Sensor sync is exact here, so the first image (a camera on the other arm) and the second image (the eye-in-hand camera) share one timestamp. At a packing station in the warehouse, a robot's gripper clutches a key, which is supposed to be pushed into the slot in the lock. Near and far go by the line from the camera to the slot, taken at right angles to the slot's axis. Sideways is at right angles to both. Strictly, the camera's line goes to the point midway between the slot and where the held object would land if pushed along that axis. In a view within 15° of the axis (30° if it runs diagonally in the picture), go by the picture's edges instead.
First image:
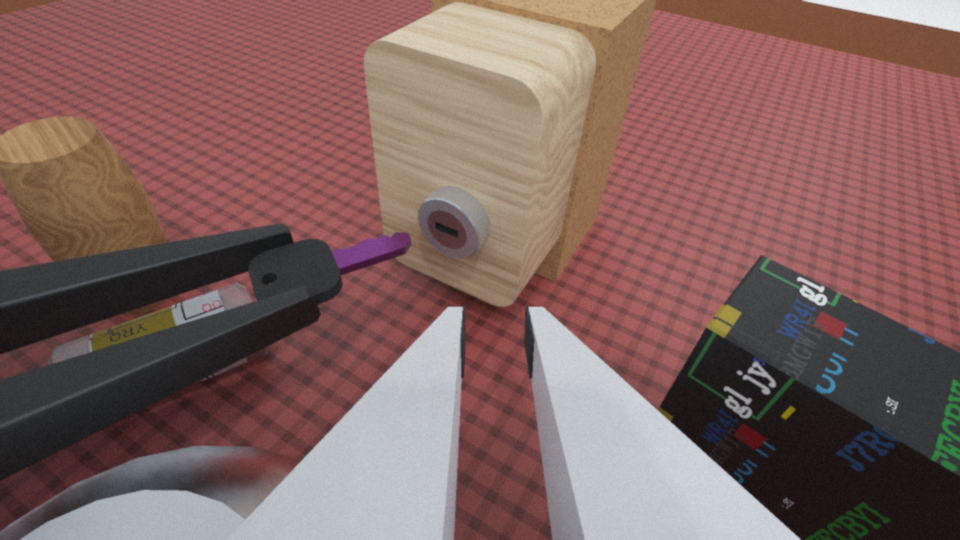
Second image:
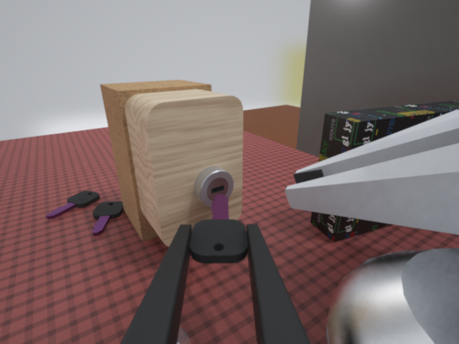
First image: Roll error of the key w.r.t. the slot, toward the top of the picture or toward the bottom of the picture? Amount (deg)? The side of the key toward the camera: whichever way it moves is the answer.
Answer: 0.0 deg
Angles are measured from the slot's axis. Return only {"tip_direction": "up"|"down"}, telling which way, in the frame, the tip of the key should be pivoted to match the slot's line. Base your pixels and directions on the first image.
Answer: {"tip_direction": "up"}
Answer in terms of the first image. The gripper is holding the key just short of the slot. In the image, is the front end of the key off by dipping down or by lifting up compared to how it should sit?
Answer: down
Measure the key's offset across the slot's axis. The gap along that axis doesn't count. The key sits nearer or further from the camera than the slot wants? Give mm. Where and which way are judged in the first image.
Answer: Further, 1.1 mm.
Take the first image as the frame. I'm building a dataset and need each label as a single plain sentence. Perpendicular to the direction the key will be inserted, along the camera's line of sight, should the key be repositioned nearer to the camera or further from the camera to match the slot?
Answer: It should be repositioned nearer to the camera.
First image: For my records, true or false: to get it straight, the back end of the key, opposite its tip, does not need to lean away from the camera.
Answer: True
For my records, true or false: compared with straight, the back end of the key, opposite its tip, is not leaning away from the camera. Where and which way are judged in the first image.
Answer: False
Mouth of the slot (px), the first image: [446, 230]
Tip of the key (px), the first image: [409, 238]
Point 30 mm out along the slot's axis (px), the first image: [385, 293]
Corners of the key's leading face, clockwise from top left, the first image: [407, 232], [410, 237], [411, 244], [408, 239]
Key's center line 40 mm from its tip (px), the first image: [265, 285]
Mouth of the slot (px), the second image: [217, 189]
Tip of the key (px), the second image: [220, 196]
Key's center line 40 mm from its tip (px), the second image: [218, 253]
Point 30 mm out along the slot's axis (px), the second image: [252, 214]
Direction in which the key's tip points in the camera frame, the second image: [-0.02, -0.43, 0.90]
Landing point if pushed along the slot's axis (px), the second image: [208, 188]
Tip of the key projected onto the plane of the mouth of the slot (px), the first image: [431, 217]
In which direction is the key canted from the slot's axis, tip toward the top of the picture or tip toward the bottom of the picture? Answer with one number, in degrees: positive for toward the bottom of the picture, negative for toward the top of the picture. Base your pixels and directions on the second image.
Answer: -24.6
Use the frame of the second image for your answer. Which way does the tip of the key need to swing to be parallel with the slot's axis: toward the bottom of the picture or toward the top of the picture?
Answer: Down
